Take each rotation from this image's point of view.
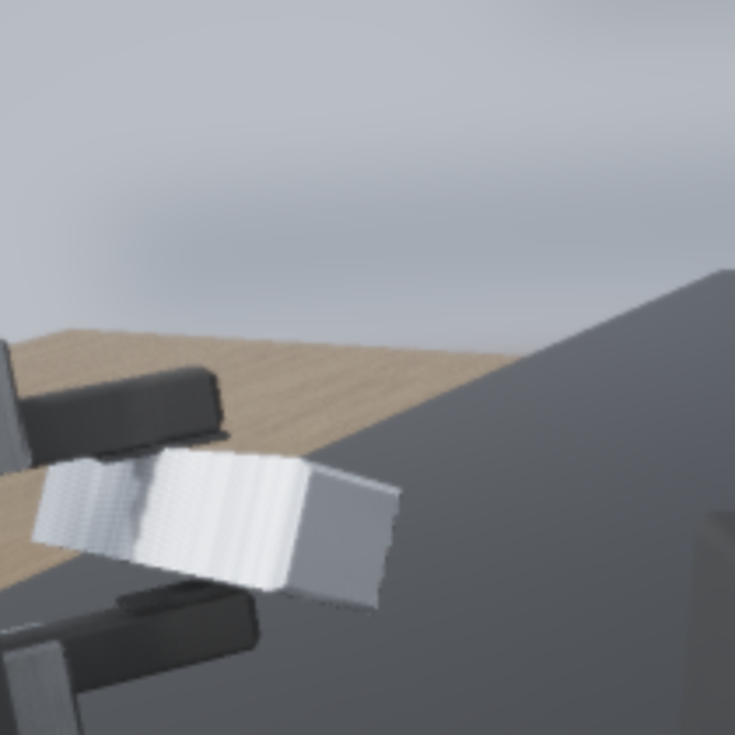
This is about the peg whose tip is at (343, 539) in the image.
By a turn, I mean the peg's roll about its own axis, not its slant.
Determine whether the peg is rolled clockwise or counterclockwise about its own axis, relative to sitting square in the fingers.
Clockwise
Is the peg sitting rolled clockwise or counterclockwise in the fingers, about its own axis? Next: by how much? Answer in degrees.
Clockwise, 26°
